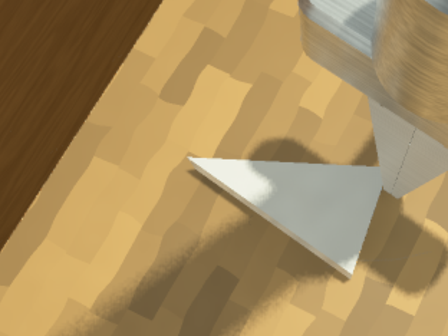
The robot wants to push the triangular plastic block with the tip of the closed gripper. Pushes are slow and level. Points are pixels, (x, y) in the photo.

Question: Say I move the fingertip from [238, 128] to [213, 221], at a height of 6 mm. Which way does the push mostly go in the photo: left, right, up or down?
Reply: down

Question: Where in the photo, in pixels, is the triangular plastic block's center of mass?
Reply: [308, 203]

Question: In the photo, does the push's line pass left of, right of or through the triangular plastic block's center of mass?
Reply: Left of it

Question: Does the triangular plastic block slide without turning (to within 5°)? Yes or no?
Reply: No
